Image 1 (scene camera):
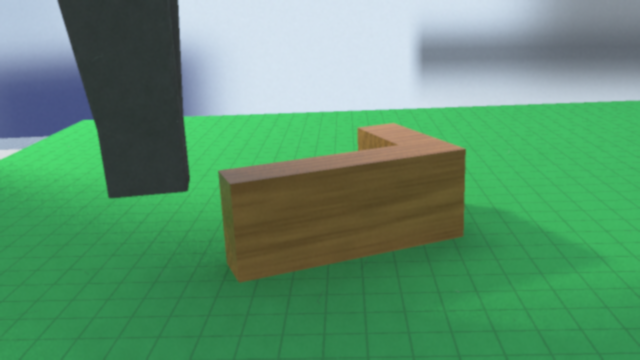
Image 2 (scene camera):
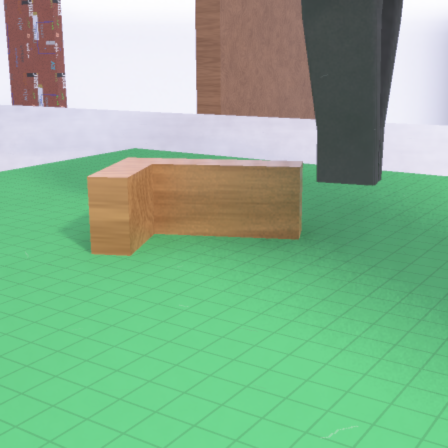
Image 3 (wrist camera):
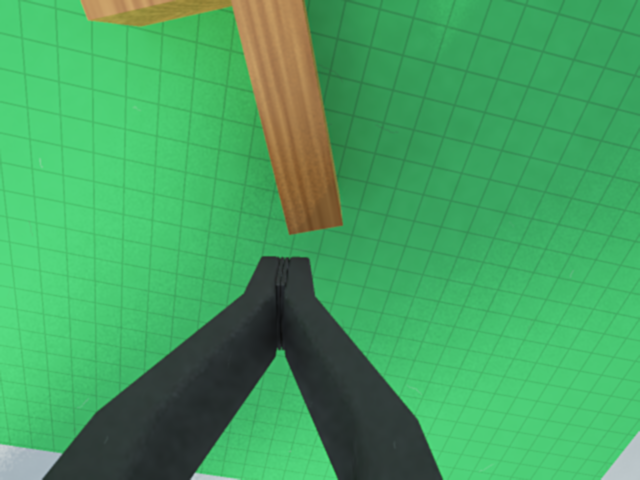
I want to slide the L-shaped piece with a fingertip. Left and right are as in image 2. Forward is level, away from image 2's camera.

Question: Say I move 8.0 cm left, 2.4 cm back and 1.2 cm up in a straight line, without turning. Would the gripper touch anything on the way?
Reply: No.
